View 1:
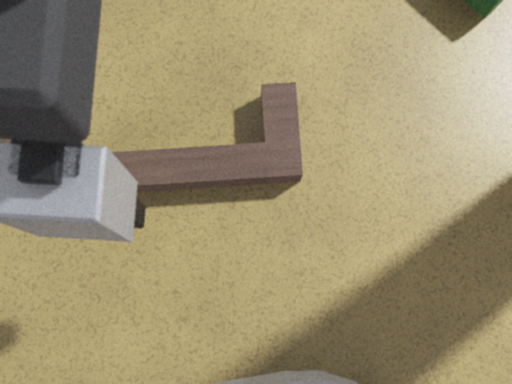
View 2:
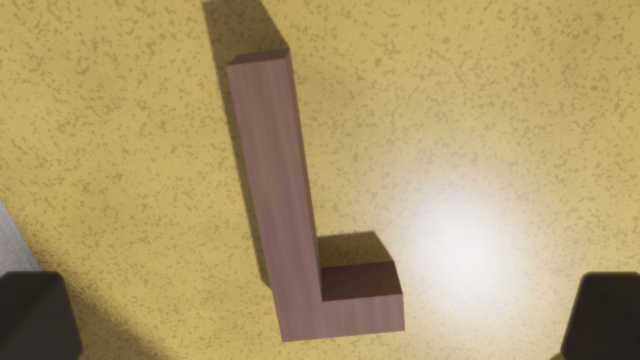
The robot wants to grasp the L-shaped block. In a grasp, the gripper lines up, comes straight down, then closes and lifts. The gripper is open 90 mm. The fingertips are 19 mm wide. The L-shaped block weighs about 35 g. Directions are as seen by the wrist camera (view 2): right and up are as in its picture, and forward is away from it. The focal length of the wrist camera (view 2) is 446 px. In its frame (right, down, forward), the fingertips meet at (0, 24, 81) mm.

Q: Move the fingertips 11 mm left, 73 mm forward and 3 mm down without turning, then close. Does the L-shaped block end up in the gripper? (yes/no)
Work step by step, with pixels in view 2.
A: Open fingertips: (158, 258) and (419, 258)
Their height above the table: 30 mm
Way in: clear.
Between the pads: nothing. They close 8 mm short of it.
Answer: no
